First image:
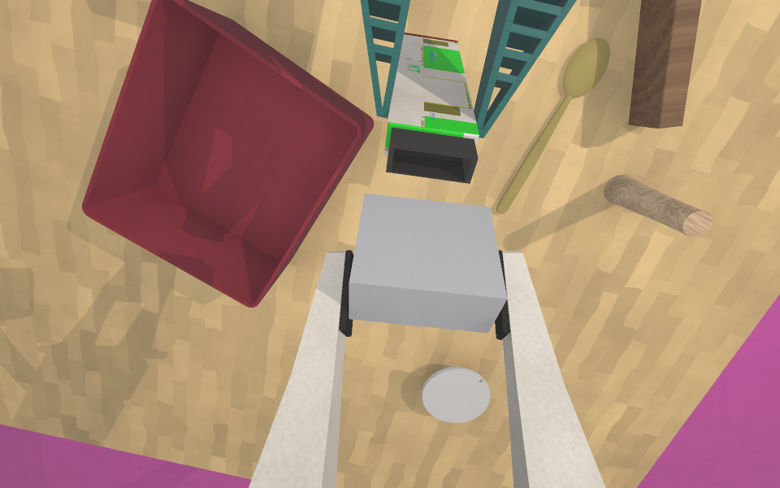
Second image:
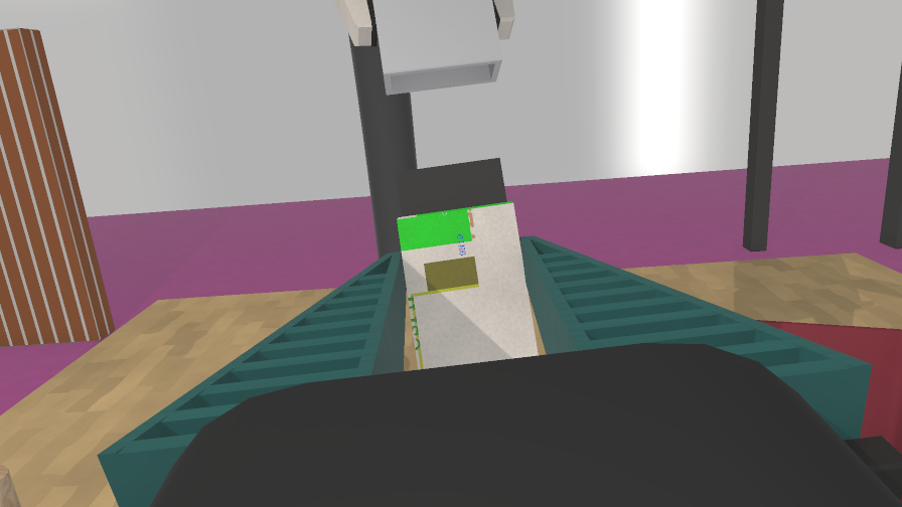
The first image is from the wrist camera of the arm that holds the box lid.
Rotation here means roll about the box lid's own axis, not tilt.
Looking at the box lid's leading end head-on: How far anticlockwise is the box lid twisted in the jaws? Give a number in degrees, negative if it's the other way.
9
